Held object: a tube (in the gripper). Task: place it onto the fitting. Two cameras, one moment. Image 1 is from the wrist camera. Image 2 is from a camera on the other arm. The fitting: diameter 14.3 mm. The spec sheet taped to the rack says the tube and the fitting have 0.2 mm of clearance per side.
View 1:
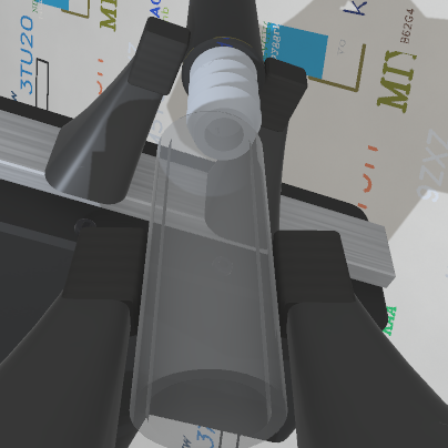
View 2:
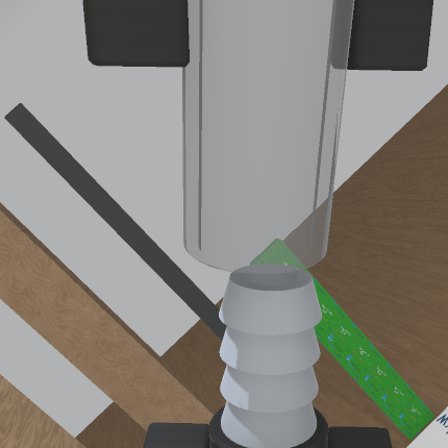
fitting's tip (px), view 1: [224, 134]
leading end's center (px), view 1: [210, 152]
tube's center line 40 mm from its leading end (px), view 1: [209, 354]
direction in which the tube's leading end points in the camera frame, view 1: [-0.01, -0.60, 0.80]
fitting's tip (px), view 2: [271, 276]
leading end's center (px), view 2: [255, 245]
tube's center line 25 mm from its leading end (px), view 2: [266, 35]
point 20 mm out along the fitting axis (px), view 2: [273, 122]
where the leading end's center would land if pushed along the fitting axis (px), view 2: [255, 280]
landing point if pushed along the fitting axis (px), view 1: [210, 138]
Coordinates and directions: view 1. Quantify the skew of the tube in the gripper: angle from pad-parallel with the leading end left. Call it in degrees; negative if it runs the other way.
1
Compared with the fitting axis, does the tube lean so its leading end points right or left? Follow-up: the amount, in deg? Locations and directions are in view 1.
0°
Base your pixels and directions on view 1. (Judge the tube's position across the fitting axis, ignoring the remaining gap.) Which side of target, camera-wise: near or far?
Far.
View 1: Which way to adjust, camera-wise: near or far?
Near.
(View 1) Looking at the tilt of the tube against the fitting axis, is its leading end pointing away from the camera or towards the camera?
towards
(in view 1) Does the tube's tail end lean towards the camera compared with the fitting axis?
no
